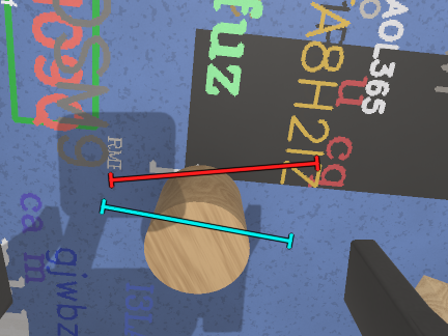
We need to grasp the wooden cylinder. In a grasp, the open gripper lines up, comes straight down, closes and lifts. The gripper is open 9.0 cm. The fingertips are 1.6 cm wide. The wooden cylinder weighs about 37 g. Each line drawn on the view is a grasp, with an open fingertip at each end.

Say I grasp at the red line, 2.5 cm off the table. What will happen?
A finger catches its edge, and pushes it aside.
